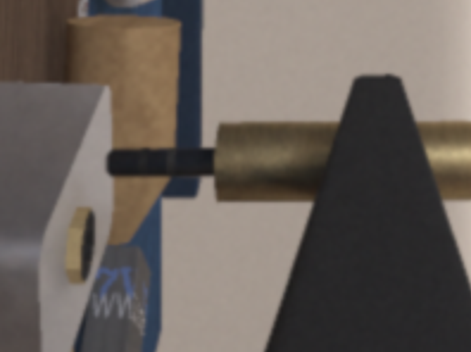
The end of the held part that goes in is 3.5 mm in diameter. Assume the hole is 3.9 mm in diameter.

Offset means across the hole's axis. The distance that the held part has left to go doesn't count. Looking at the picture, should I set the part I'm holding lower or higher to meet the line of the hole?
lower
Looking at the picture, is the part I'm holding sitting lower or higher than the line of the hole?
higher
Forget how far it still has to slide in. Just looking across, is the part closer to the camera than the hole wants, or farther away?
closer
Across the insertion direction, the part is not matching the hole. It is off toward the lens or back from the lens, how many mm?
Toward the lens, 13 mm.
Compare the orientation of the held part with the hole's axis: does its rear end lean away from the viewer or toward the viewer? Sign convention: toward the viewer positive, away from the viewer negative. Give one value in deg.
+2
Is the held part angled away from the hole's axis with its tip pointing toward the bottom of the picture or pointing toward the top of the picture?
Down
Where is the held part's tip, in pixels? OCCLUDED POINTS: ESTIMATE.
(107, 162)
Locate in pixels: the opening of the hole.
(88, 245)
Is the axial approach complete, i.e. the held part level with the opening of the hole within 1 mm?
No
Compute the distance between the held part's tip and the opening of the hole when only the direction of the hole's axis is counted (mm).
4
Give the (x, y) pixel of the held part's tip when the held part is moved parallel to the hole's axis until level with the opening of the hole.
(76, 161)
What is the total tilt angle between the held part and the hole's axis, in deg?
3
